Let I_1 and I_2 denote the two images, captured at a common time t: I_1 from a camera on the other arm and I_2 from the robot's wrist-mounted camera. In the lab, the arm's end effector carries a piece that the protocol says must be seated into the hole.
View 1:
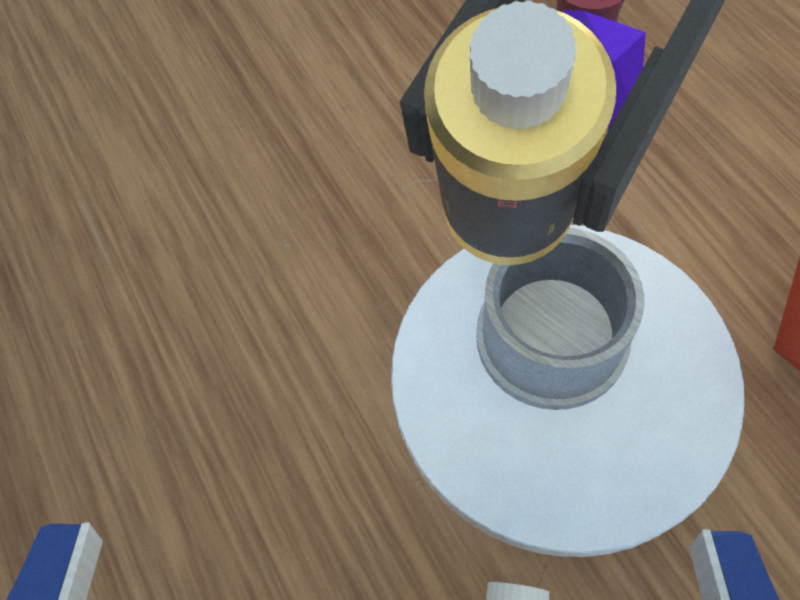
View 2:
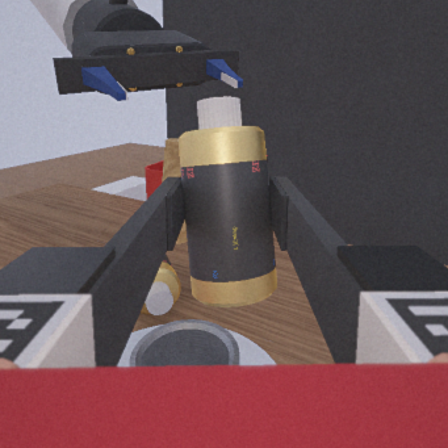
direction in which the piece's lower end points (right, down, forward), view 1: [0.12, 0.20, 0.97]
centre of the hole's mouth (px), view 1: [563, 294]
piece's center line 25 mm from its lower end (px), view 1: [511, 168]
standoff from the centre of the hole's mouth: 30.4 mm
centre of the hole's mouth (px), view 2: [185, 353]

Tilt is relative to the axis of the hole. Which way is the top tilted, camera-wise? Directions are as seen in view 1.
Toward the camera.
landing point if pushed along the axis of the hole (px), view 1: [502, 259]
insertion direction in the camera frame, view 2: [-0.01, 0.97, 0.24]
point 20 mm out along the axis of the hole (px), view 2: [184, 312]

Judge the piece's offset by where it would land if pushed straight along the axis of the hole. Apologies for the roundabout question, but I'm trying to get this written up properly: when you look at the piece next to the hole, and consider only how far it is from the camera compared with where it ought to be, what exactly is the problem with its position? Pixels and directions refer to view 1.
It's too far from the camera

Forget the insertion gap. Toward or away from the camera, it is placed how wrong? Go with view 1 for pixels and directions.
Too far away from the camera
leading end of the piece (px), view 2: [235, 292]
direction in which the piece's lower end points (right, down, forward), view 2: [0.09, 1.00, 0.01]
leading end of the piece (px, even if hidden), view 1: [508, 204]
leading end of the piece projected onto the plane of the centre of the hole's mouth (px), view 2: [234, 356]

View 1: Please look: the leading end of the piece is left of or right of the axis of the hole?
left

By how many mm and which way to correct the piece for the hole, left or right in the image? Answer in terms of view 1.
19.5 mm right
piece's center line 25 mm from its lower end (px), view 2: [229, 230]

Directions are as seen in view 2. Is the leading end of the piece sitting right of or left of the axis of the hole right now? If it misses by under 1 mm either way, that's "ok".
right

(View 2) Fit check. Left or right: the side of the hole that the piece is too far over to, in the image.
Right

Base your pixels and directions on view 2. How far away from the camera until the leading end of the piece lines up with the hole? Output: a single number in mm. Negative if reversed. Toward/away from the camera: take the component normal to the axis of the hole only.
3.1

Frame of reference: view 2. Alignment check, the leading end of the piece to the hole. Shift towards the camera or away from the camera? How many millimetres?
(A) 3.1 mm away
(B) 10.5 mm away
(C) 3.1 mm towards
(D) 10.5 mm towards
A
